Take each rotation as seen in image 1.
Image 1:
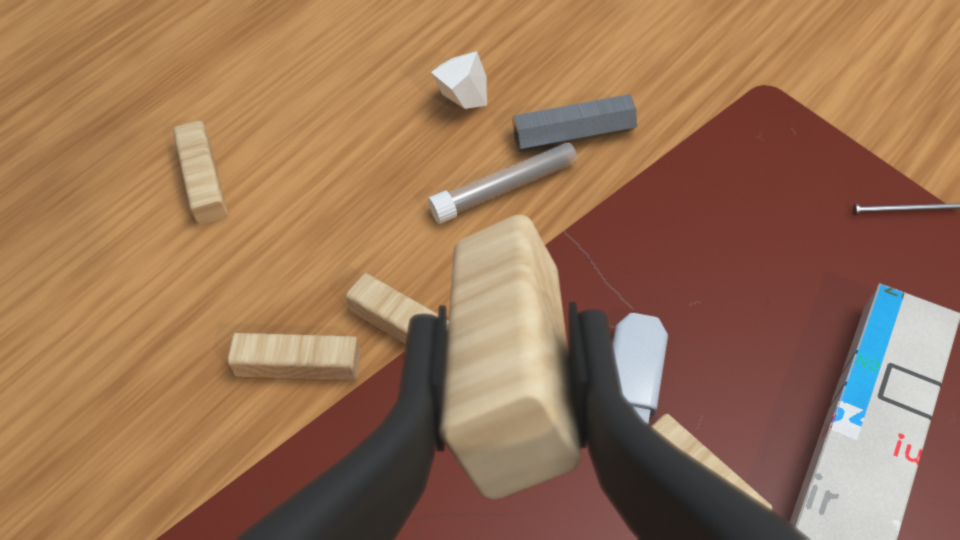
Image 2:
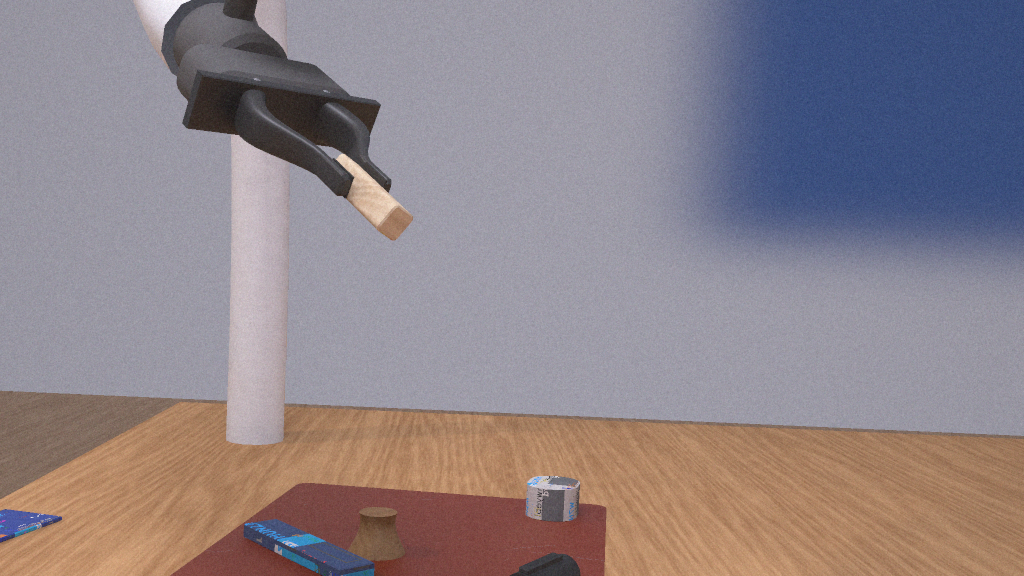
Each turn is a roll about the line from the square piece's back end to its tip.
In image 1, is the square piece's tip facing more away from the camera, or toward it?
away

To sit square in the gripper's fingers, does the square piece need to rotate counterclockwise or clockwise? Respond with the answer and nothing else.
clockwise

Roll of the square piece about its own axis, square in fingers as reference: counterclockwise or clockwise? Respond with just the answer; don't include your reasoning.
counterclockwise
